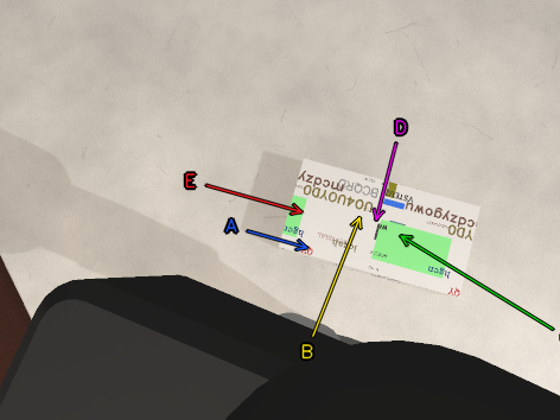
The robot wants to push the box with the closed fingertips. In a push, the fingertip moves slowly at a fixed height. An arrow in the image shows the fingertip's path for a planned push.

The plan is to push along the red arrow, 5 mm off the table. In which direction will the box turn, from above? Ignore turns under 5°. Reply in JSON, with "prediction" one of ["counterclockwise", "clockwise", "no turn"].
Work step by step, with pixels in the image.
The push goes from (206, 185) to (301, 211).
In the image, it goes mostly right.
The center of mass is at (374, 229). Projected to the push's height, it's at (370, 231).
The push's line passes through the center of mass.
Pushing right, through the center of mass, slides it with almost no turn.
Answer: {"prediction": "no turn"}
